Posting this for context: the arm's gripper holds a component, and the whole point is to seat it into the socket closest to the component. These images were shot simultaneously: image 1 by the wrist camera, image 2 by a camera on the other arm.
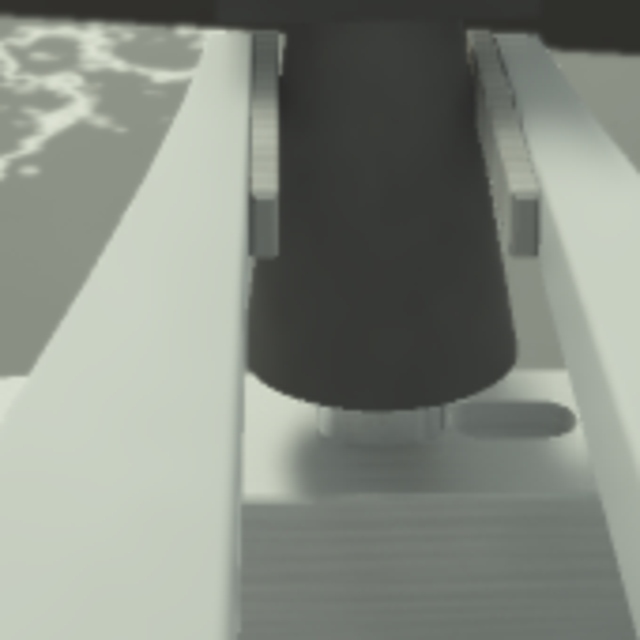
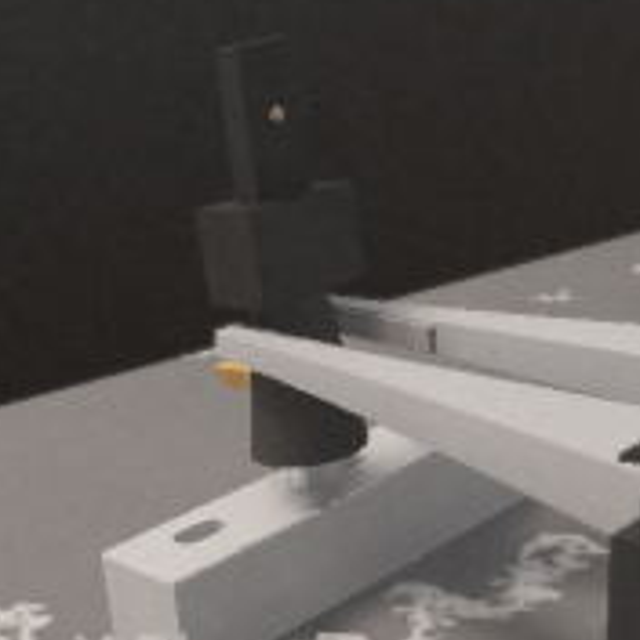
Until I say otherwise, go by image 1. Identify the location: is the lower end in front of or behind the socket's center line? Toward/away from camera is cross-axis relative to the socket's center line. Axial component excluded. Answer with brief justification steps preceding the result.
Image 1: lower end at [381, 429], socket at [512, 419]
Image 2: lower end at [314, 480], socket at [342, 463]
Let g be the gap along the axis, d the offset away from image 1's camera, and s the offset to the right in image 1
s ≈ -12.7 mm
In image 1 it looks -1.6 mm out along the axis: 0.87 g + 0.5 d + 0.02 s = -1.6
In image 2 it looks -6.1 mm across the axis (right is positive): -0.64 d + 0.77 s = -6.1
Solving: g = 1.8 mm, d = -5.7 mm
Answer: in front
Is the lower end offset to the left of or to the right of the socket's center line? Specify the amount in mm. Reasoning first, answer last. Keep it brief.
Lower end at [381, 429], socket at [512, 419]
Gap along the axis ≈ 1.7 mm
Pushed straight in, it lands at [381, 445]
Its miss has a component of 131.0 px to the left
Scale that way ≈ 10.3 px/mm
Offset = 131.0 / 10.3 = 12.7 mm
Answer: left, 12.7 mm
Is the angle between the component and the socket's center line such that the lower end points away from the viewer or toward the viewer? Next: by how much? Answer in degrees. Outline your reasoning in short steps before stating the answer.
Lower end at [381, 429]
30 mm back along its center line: [376, 127]
If it were straight, that would be at [381, 132]
The difference has a component of 4.8 px away from the viewer
At about 4.08 px/mm, that's 4.8 / 4.08 = 1.2 mm
Its back end leans asin(1.2 / 30) = 2° that way, so its lower end points toward the viewer
Answer: toward, 2 degrees
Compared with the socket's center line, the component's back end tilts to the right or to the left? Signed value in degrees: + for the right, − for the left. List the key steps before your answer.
Lower end at [381, 429]
30 mm back along its center line: [376, 127]
If it were straight, that would be at [381, 132]
The difference has a component of 5.9 px to the left
At about 10.65 px/mm, that's 5.9 / 10.65 = 0.6 mm
Its back end leans asin(0.6 / 30) = 1° that way, so its lower end points to the right
Answer: -1
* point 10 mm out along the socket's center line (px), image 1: [513, 324]
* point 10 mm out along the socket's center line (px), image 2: [338, 422]
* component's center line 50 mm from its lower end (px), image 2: [283, 255]
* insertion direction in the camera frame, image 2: [0.12, 0.94, 0.33]
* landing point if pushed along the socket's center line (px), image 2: [315, 488]
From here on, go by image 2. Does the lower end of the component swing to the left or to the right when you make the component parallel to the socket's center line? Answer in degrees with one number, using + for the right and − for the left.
-2
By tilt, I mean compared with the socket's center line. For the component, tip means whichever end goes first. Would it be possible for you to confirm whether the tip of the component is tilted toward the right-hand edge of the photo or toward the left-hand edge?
It is tilted toward the right-hand edge.
